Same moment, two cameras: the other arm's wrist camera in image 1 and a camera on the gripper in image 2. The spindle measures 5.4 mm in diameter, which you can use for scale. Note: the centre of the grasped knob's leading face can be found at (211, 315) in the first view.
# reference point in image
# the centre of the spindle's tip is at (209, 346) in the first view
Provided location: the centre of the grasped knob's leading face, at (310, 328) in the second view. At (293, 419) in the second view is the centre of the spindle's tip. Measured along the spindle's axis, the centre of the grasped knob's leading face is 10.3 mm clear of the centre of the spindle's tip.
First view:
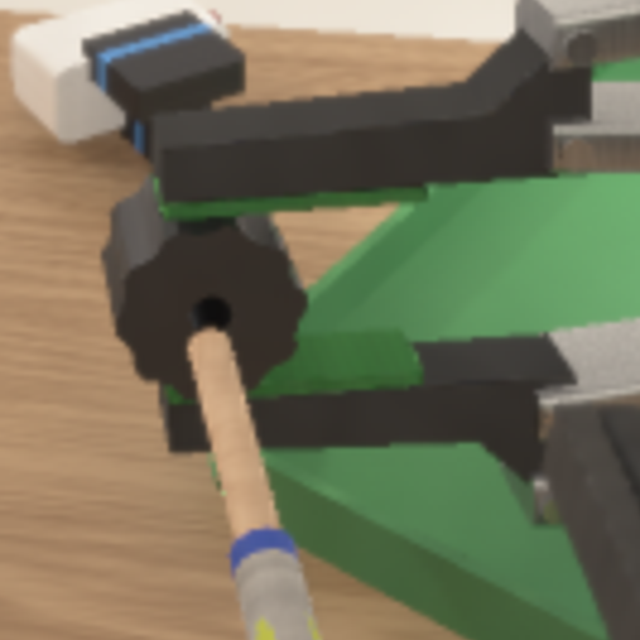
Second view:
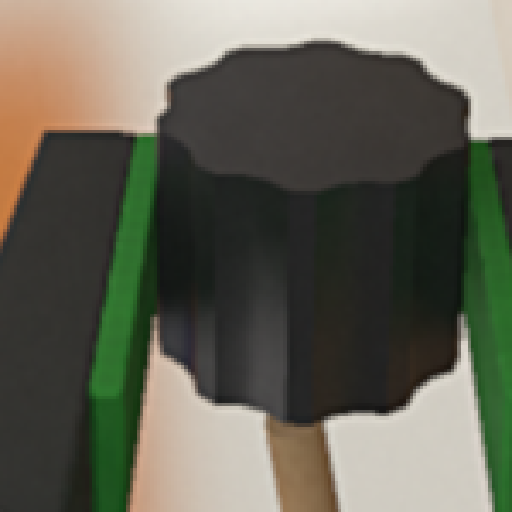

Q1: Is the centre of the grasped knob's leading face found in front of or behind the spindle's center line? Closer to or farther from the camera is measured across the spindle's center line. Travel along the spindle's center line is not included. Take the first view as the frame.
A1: behind
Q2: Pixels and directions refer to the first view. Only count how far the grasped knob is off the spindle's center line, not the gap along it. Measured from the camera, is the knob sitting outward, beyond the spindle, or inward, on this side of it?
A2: Outward
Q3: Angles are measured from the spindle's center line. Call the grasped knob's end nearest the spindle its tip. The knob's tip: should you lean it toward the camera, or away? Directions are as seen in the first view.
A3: away
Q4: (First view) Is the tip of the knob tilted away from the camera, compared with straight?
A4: No
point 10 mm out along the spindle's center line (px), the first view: (197, 299)
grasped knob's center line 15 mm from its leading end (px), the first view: (196, 265)
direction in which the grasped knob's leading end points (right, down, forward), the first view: [0.06, 0.31, -0.95]
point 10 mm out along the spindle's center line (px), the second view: (275, 322)
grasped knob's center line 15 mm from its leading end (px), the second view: (313, 175)
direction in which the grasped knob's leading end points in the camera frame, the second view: [-0.02, 0.95, 0.30]
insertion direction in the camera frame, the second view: [0.16, 0.95, 0.28]
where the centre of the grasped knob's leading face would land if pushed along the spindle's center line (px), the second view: (328, 428)
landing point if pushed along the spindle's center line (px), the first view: (224, 364)
